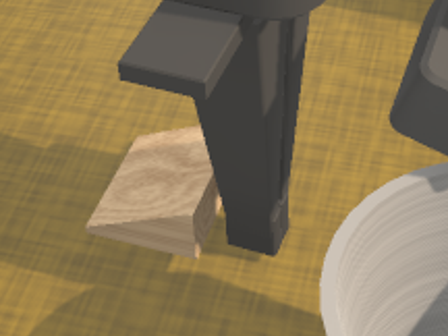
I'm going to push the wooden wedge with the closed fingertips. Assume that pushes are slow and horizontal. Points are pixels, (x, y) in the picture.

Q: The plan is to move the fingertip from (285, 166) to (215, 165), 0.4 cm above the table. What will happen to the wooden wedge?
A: It slides, and turns counterclockwise by about 20° (seen from above).
